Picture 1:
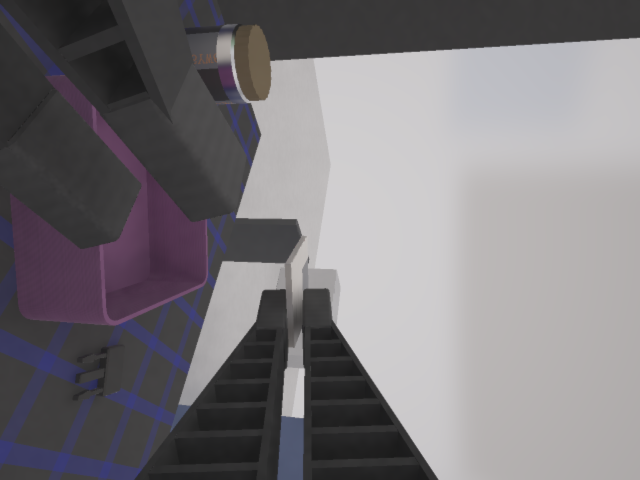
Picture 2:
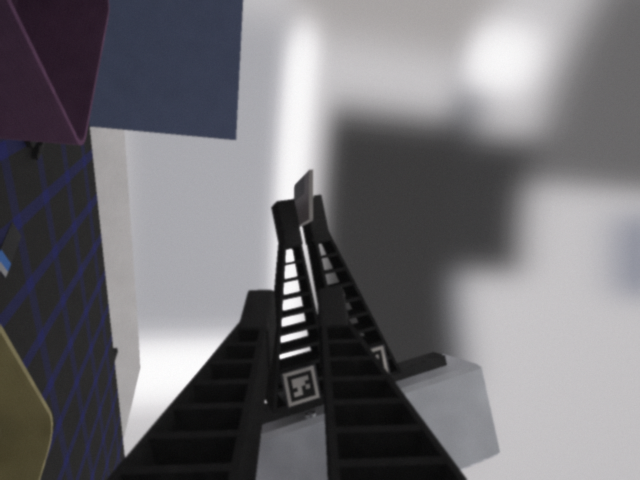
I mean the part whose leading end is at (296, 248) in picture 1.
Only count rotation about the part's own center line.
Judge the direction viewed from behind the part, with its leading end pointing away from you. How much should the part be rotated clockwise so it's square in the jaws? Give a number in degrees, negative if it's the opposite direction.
+12

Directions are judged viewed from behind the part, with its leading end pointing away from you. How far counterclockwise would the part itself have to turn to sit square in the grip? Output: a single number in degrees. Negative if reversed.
-12
